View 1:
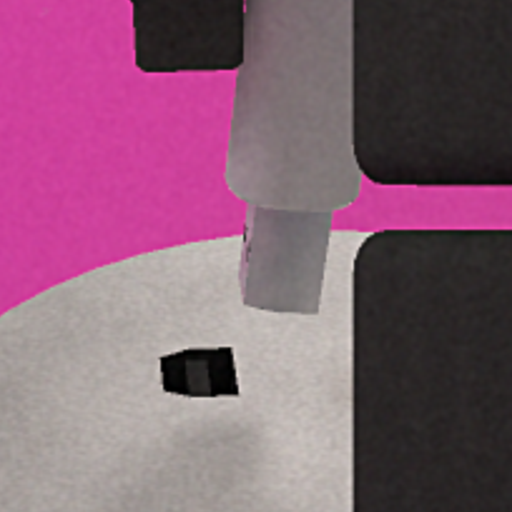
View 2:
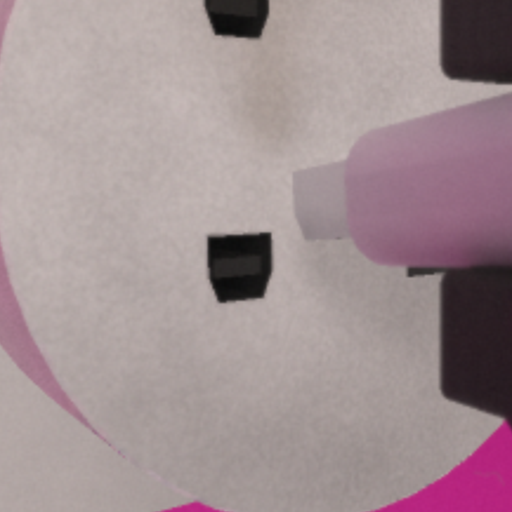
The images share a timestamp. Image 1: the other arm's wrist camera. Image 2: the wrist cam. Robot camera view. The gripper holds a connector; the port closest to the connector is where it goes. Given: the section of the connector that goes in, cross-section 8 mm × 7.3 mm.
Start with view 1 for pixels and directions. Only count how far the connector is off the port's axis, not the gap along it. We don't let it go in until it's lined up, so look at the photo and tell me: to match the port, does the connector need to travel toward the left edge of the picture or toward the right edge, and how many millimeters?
Toward the left edge, 8 mm
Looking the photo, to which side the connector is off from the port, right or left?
Right
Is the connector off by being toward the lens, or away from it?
Toward the lens, 3 mm.
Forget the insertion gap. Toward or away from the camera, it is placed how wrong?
Too much toward the camera
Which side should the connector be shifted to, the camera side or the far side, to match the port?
The far side, 3 mm.
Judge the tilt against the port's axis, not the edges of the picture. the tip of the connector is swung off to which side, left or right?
left
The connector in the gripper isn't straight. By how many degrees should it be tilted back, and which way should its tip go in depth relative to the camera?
5°, tip away from the camera
